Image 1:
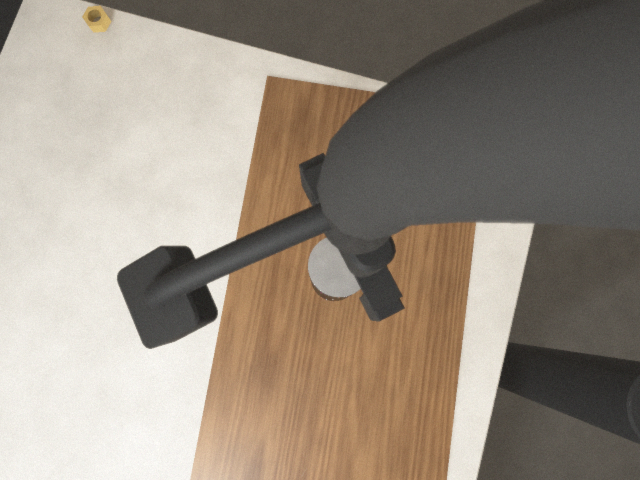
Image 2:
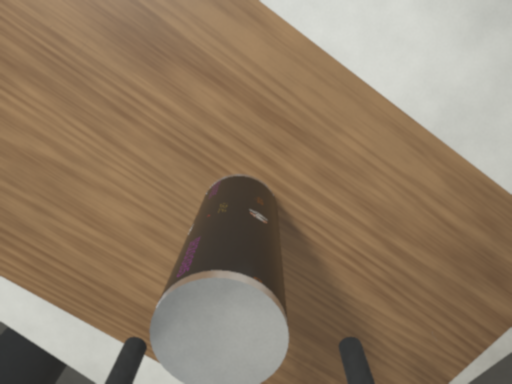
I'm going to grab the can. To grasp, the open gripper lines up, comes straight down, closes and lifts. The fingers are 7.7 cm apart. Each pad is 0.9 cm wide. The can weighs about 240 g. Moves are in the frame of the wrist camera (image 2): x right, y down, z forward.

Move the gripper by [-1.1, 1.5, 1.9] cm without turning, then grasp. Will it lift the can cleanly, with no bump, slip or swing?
No.

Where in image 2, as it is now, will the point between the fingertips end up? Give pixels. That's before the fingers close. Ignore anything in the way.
[219, 360]

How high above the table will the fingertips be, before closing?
11.4 cm

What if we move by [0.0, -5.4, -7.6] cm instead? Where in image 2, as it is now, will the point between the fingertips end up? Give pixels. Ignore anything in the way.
[229, 229]

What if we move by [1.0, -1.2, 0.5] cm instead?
[267, 309]

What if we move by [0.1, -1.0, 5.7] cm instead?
[248, 286]

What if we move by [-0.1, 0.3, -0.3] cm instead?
[238, 354]
